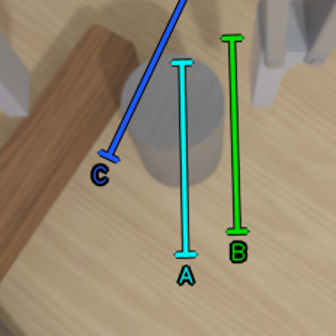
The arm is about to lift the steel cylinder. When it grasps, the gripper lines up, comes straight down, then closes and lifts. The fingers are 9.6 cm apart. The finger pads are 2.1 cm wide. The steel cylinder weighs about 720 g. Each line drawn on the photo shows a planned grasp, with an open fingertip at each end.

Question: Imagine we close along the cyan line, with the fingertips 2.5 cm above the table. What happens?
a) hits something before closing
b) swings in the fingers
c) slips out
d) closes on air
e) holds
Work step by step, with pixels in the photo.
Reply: Open fingertips: (181, 62) and (185, 254)
Way in: clear.
The fingers overlap it by 3.6 cm from their tips.
Width at the pads: 4.3 cm
Once gripped, the pads press on it head-on.
Weight: about 720 g
Center of mass: (177, 127), 0.3 cm horizontally from the middle of where it's gripped
The pads can hold that.
Answer: e
